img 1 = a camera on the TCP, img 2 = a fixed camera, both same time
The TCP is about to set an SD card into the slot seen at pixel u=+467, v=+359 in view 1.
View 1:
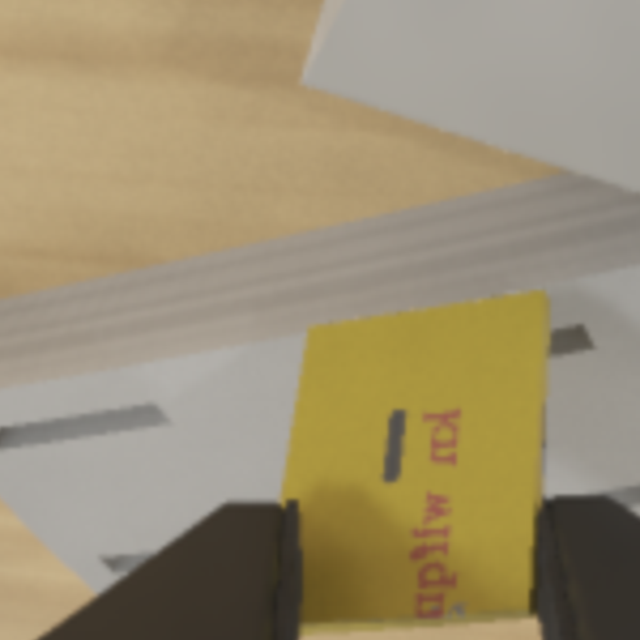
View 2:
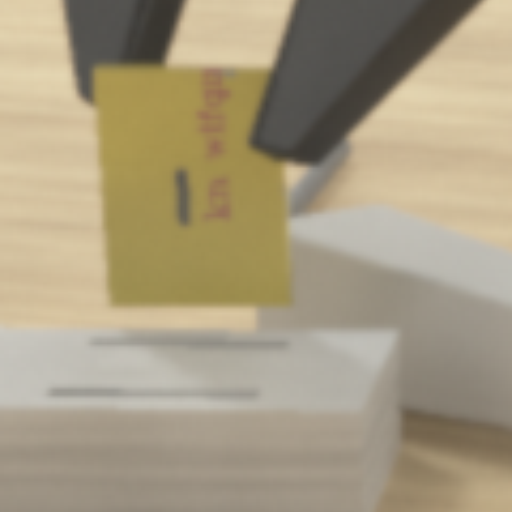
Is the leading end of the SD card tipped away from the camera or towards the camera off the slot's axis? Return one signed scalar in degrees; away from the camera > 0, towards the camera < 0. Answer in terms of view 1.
-6
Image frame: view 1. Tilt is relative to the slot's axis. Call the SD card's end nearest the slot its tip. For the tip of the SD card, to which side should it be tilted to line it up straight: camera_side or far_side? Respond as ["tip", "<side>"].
["tip", "far_side"]
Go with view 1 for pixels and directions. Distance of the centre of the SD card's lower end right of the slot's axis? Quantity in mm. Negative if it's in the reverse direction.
-4.6
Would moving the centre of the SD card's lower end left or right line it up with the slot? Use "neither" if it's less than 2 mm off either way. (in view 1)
Right
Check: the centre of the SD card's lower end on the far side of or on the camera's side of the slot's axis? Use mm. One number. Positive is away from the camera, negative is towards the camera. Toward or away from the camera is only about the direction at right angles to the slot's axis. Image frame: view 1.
-9.1
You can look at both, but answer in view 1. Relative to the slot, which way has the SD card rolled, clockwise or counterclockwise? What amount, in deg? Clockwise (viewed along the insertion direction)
2° clockwise
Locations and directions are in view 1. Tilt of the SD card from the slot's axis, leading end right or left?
Left
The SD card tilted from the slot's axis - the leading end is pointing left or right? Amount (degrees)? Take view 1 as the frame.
2° left
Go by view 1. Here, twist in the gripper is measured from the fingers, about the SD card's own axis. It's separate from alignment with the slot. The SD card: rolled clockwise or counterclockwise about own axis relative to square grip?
Counterclockwise
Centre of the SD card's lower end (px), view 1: (426, 313)
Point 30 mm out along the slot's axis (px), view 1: (436, 618)
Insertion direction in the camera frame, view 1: [0.08, -0.65, 0.76]
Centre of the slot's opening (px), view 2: (188, 343)
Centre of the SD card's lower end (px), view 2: (201, 305)
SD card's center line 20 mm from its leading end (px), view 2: (191, 157)
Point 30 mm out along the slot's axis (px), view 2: (182, 110)
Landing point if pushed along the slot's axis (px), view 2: (201, 325)
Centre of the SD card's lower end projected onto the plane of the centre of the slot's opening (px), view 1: (429, 292)
